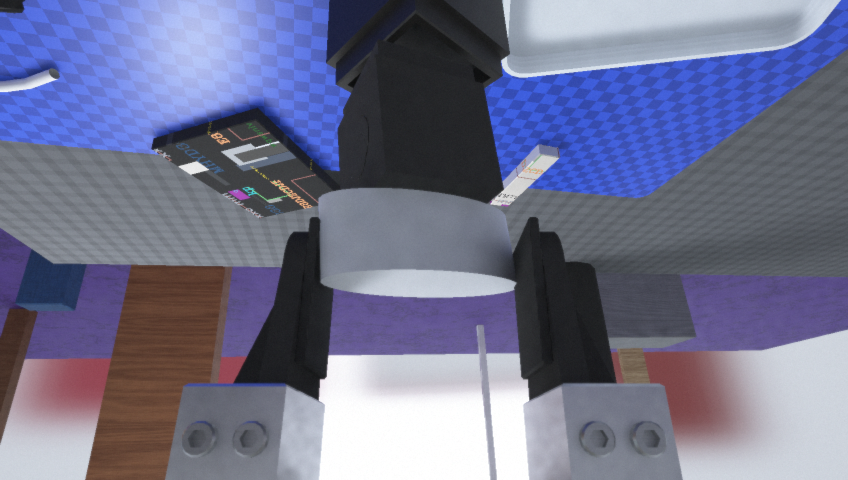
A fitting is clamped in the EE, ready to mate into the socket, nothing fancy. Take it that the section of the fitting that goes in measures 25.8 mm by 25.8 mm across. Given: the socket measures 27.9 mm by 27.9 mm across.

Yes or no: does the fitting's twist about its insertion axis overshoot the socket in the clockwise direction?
No

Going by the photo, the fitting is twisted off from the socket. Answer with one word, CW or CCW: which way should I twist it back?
CW

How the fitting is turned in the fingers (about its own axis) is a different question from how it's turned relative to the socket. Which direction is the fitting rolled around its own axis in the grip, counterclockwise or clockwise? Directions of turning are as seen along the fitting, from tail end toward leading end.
clockwise

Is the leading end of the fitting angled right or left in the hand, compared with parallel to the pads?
left

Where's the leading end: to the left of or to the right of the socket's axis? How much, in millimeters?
left, 4 mm

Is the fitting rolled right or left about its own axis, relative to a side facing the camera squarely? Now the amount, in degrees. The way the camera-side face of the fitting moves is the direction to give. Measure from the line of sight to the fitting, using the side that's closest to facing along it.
right, 29 degrees

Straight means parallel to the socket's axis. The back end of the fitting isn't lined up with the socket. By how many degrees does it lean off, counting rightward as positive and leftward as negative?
+4°

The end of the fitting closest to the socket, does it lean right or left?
It leans left.

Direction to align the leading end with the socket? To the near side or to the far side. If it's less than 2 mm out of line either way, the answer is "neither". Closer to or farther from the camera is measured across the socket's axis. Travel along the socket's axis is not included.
far side

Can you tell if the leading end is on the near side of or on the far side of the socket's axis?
near side

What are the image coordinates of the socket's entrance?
x=419, y=81

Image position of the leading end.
x=404, y=85

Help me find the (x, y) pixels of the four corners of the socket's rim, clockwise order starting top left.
x=347, y=84, x=416, y=22, x=491, y=77, x=421, y=125

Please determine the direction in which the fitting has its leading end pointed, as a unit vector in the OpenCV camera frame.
[-0.11, -0.92, 0.39]

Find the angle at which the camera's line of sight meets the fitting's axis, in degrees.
49 degrees

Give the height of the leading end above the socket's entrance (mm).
4 mm

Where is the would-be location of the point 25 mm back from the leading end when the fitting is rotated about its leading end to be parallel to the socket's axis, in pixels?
x=407, y=166

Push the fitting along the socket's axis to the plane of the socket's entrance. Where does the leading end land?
x=404, y=74
